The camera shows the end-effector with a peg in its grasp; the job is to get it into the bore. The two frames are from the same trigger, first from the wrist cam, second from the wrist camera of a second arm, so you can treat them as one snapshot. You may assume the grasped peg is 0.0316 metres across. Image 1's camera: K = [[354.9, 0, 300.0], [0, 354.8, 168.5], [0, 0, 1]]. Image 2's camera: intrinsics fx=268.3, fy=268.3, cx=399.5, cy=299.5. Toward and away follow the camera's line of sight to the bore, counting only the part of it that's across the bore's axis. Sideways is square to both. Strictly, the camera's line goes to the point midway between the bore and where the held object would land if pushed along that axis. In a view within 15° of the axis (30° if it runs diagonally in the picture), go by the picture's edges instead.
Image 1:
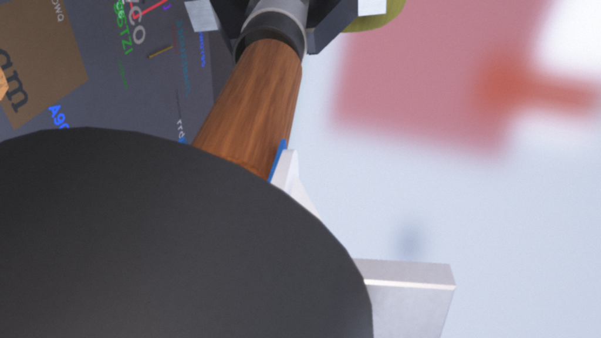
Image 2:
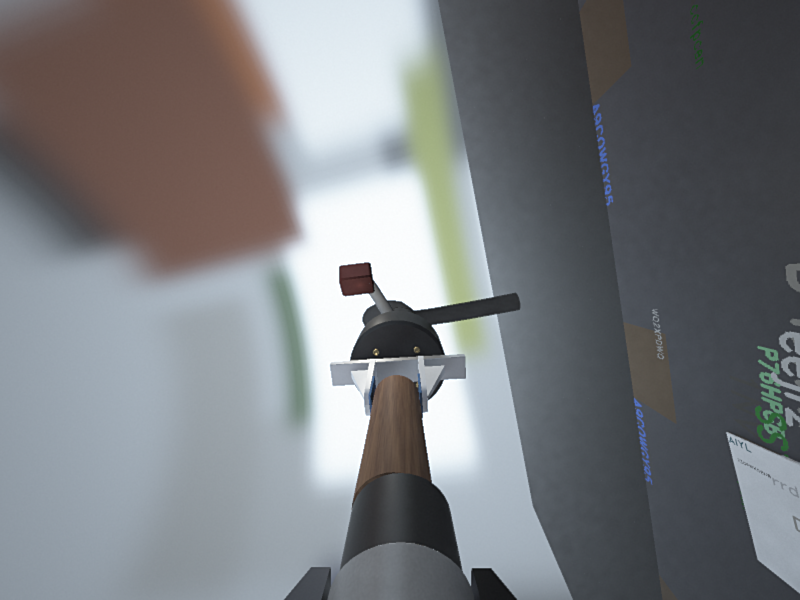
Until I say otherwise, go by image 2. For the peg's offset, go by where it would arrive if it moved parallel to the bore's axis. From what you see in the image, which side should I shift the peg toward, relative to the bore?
The right
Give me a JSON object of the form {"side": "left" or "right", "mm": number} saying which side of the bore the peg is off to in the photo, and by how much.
{"side": "left", "mm": 2.7}
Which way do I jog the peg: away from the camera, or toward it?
toward
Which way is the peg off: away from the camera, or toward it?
away
